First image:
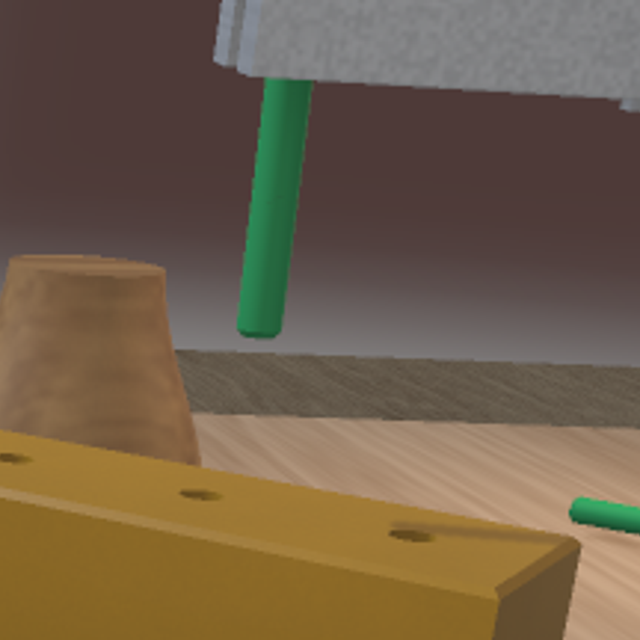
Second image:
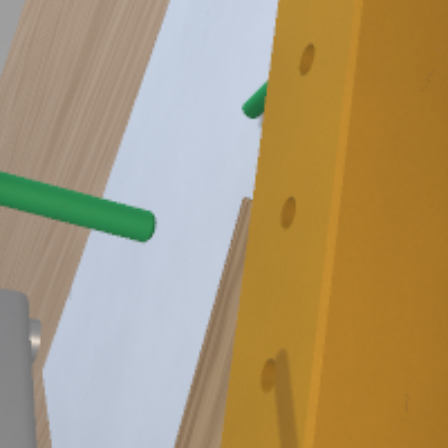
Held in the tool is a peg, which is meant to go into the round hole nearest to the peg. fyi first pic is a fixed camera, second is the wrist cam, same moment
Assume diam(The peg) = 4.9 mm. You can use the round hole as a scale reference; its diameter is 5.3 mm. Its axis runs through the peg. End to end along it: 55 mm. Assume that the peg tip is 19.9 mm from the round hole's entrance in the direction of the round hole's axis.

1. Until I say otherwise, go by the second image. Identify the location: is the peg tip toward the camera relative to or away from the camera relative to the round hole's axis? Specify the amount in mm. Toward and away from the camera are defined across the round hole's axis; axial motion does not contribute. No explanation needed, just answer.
away, 3.0 mm
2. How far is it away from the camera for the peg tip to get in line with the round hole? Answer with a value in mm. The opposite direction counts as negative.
-3.0
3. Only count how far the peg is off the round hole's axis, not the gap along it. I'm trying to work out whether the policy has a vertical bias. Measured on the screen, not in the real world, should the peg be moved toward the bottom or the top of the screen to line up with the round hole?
Top
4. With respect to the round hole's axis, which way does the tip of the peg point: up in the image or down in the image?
down
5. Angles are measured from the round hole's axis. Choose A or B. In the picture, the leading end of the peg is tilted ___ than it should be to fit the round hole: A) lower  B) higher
A
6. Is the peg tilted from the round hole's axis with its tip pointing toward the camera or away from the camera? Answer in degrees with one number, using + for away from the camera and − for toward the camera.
2
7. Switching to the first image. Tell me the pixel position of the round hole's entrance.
(201, 495)
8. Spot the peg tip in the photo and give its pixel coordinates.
(258, 337)
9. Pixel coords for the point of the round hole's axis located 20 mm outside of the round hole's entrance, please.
(224, 325)
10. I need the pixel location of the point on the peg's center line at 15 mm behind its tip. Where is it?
(274, 198)
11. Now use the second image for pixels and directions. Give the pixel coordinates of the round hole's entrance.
(288, 213)
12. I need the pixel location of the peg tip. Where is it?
(151, 228)
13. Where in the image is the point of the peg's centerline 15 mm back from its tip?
(59, 203)
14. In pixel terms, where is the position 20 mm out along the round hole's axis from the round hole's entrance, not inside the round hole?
(166, 185)
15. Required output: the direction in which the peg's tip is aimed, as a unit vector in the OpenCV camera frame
[0.94, 0.25, 0.23]
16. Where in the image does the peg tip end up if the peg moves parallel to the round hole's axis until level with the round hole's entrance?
(271, 253)
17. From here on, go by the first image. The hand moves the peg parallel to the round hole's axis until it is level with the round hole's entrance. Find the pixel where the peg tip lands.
(233, 510)
